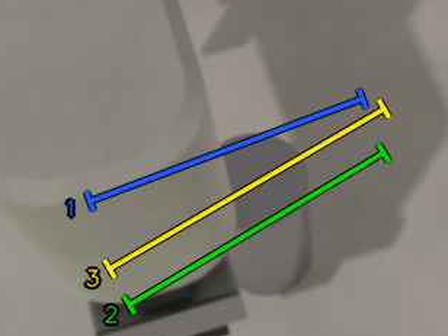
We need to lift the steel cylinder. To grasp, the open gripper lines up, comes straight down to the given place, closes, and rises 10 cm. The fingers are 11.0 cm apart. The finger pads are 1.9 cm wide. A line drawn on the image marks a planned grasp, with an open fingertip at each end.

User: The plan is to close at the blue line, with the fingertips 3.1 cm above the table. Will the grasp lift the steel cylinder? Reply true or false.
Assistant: false
